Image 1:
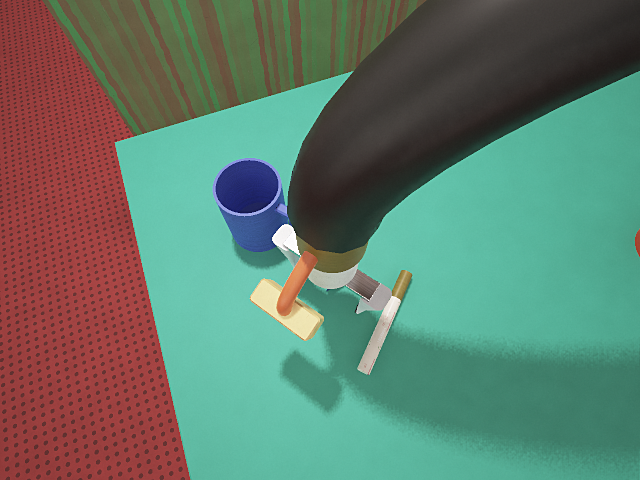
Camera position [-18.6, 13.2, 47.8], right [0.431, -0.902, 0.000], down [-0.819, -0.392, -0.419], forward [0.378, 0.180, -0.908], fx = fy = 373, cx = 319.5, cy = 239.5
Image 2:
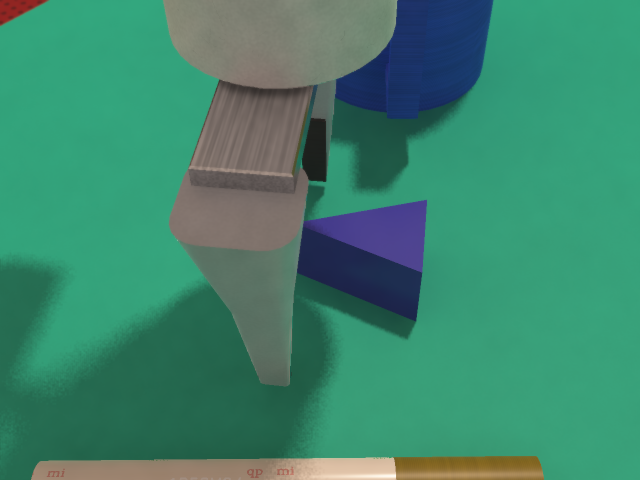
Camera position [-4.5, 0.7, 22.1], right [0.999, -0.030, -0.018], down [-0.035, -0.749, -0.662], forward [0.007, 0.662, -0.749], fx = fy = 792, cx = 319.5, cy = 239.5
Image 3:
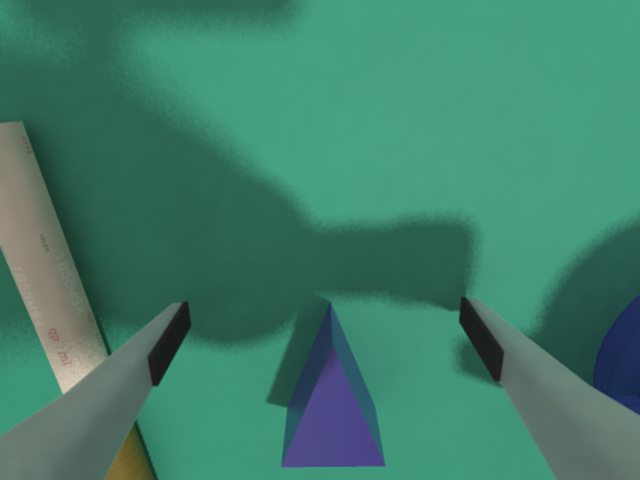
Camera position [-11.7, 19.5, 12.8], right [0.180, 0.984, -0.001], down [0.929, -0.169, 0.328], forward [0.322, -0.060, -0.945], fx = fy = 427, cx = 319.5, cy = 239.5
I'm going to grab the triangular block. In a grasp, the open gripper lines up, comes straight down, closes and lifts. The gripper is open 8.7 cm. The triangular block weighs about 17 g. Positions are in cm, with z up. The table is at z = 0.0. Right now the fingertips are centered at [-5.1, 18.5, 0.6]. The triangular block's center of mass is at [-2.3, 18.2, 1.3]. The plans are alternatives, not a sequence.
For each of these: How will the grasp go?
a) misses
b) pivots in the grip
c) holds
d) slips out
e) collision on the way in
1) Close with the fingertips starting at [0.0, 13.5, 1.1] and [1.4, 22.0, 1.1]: a
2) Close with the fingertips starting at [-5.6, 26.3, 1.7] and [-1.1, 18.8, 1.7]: e
